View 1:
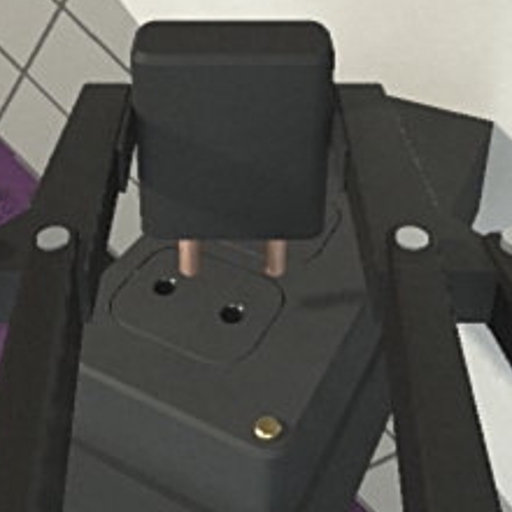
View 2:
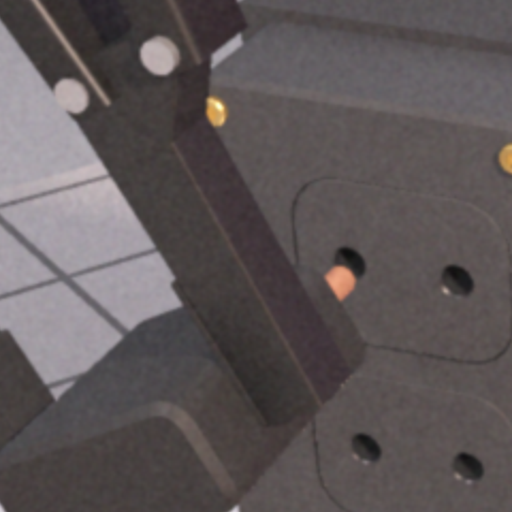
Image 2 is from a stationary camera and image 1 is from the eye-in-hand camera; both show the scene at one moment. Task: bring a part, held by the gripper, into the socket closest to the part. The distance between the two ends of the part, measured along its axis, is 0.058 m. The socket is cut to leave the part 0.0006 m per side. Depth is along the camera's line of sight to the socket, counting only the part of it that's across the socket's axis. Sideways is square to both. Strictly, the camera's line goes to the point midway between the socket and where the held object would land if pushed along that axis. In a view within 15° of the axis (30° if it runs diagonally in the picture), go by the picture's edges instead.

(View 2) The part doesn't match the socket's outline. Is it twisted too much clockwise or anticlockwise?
anticlockwise
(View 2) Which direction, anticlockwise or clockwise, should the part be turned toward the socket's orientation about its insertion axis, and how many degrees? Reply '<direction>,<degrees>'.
clockwise,29
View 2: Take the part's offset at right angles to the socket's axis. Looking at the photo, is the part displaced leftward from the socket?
Yes
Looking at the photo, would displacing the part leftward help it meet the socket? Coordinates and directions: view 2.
No
